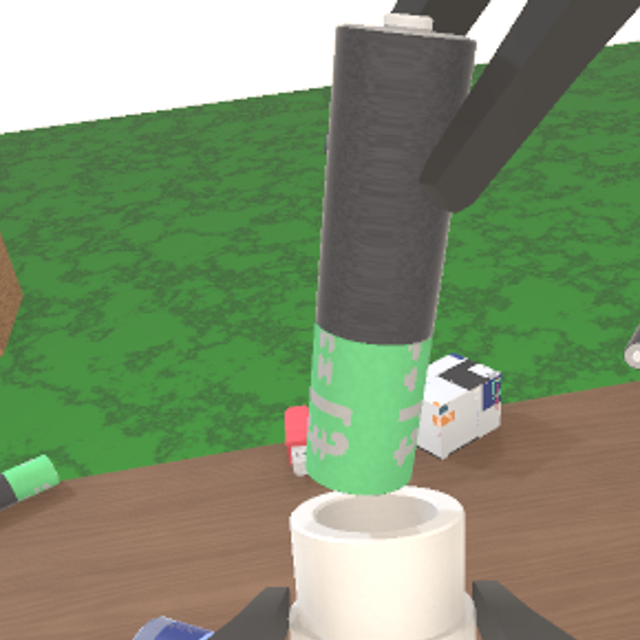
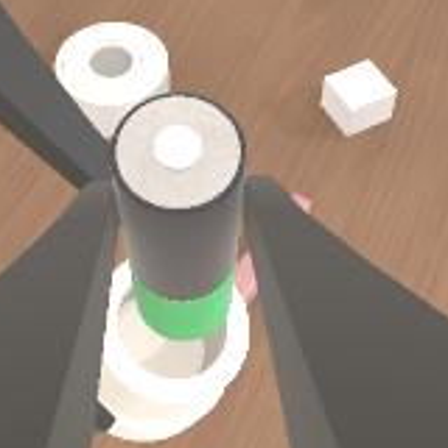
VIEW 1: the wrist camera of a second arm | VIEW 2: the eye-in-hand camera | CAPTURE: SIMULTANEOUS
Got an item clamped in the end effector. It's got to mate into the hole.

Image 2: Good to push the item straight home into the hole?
No. Tilt the item's tail end 15° right, pivoting on its tip. Shift the item 3 mm down in the image. Then slide it straight in.
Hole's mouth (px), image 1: (376, 510)
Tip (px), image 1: (358, 471)
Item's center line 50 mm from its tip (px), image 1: (407, 30)
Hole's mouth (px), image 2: (173, 323)
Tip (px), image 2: (183, 294)
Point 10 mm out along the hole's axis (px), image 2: (190, 304)
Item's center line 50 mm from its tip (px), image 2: (177, 150)
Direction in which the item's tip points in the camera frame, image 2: [0.05, 0.44, 0.90]
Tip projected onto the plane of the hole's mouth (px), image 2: (173, 306)
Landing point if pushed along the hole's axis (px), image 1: (360, 514)
